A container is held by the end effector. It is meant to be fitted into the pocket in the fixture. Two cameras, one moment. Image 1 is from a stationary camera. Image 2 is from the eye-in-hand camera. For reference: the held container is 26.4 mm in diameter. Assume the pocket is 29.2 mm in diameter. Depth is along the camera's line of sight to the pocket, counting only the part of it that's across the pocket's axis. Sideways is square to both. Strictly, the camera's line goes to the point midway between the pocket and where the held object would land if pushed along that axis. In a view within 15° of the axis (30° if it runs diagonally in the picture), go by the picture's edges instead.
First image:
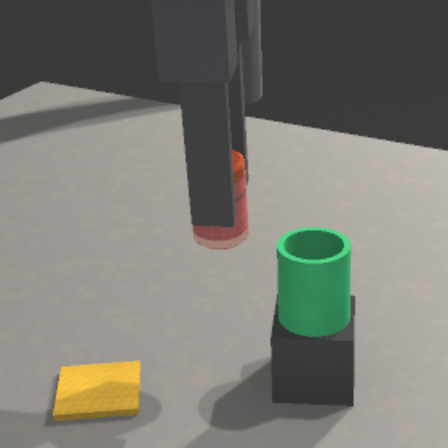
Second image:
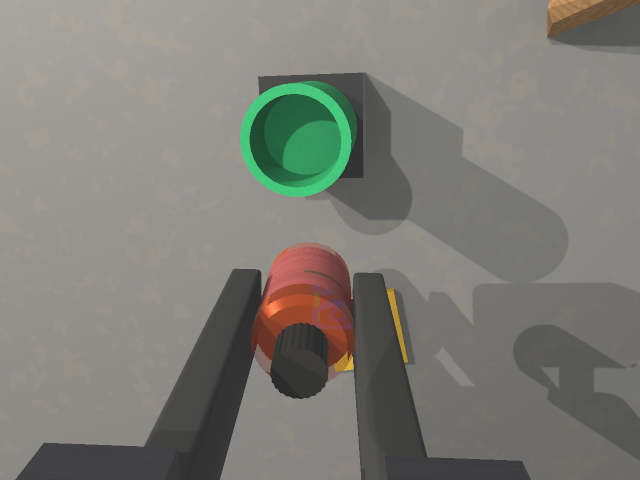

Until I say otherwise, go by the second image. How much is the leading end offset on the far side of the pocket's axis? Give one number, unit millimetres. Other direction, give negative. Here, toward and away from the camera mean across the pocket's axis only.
+36.1
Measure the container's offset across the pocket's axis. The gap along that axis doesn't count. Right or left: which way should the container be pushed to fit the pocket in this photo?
It should be pushed to the left.
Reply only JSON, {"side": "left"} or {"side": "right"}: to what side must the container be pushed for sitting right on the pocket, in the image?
{"side": "left"}
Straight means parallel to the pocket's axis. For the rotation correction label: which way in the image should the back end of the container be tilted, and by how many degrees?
Left, 5°
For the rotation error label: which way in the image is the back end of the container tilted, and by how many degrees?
Right, 5°
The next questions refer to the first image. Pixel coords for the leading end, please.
[221, 236]
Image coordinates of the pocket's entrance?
[313, 244]
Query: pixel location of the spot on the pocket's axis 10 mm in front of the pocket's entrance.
[313, 226]
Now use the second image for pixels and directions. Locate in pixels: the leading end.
[309, 277]
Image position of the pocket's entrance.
[294, 142]
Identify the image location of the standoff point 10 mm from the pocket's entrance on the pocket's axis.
[289, 146]
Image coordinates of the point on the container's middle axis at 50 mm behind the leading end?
[300, 362]
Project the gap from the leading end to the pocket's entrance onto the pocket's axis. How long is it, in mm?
5.1 mm
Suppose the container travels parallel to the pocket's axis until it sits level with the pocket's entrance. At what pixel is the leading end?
[311, 272]
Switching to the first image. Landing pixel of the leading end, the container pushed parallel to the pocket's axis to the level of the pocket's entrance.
[221, 246]
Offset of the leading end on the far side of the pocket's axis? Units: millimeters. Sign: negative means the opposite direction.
+1.0
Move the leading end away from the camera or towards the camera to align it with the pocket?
Towards
